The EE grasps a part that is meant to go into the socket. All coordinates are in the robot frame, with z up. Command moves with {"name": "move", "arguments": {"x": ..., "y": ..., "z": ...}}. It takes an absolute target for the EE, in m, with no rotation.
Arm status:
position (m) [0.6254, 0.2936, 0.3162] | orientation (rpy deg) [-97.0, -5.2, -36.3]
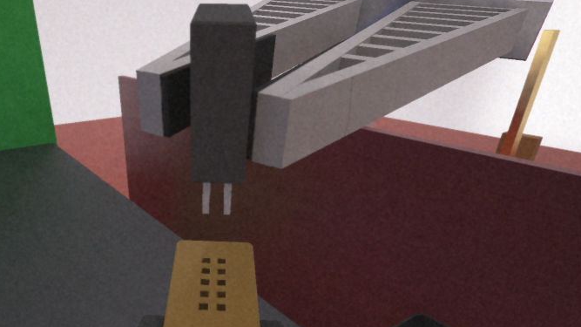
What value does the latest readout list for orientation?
[-97.0, -5.2, -36.3]
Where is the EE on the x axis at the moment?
0.6254
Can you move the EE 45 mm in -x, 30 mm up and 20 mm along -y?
{"name": "move", "arguments": {"x": 0.5804, "y": 0.2736, "z": 0.3462}}
